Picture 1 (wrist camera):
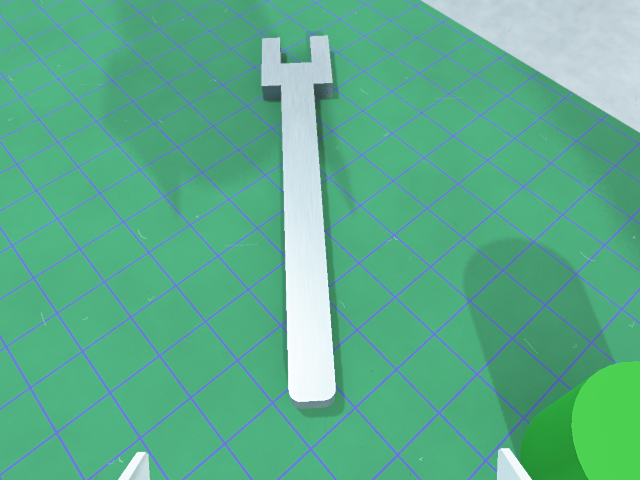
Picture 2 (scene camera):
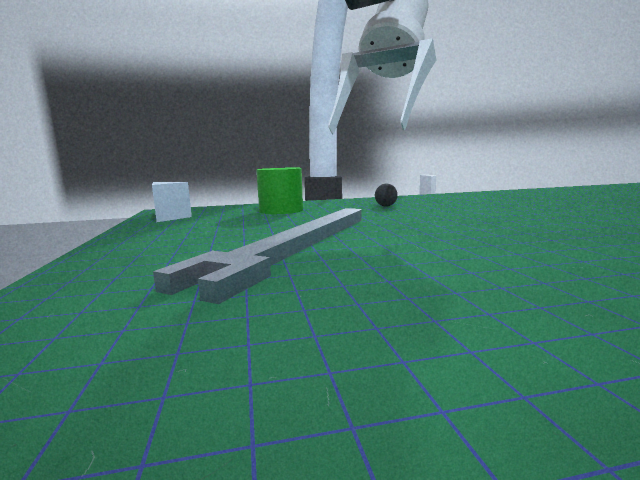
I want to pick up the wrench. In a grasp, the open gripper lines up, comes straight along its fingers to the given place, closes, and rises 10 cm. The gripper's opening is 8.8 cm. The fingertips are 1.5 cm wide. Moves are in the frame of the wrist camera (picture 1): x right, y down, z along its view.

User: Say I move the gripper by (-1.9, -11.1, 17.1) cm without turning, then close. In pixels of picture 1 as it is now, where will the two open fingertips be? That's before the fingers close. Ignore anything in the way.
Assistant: (213, 151) and (364, 149)

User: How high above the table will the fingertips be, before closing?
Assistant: 1.5 cm

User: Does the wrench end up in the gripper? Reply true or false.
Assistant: true

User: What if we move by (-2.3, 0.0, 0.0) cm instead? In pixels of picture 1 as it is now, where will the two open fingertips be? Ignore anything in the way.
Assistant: (60, 476) and (407, 473)

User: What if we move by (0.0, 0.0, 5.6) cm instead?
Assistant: (200, 405) and (444, 403)

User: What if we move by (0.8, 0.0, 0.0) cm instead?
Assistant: (182, 476) and (529, 473)

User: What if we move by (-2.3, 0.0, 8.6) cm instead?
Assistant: (161, 383) and (372, 381)
